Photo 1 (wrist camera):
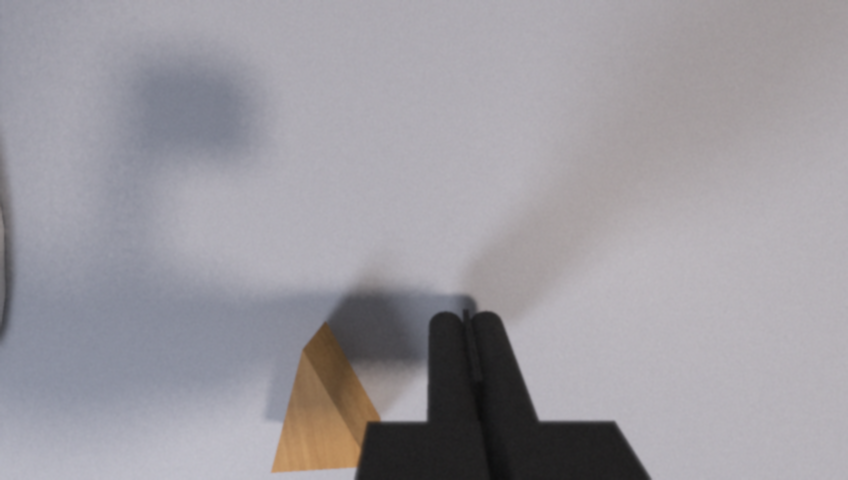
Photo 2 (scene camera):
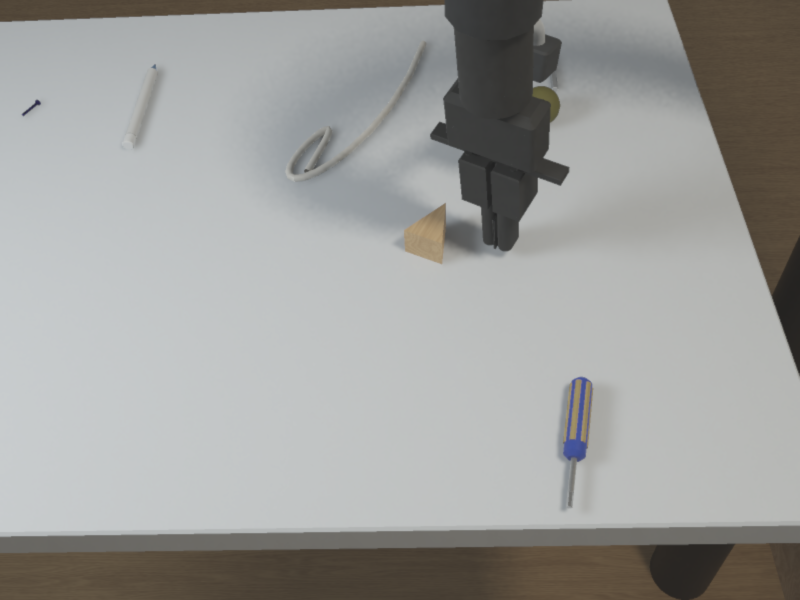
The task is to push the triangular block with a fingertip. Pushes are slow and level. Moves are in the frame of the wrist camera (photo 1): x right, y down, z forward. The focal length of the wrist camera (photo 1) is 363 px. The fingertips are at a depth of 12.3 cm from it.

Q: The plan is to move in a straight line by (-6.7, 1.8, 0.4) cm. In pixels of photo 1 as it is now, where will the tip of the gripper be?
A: (272, 386)

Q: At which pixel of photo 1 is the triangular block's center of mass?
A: (325, 408)

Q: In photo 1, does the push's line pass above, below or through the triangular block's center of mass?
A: Above it

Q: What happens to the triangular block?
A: It slides, and turns counterclockwise by about 65° (seen from above).

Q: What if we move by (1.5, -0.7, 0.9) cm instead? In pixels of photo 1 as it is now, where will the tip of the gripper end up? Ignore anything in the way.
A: (503, 312)

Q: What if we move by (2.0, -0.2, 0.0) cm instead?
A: (524, 333)

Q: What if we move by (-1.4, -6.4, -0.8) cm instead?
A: (425, 144)

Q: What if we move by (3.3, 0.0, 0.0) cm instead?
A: (562, 339)

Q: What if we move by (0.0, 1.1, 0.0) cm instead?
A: (465, 370)

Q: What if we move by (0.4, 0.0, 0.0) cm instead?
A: (478, 338)
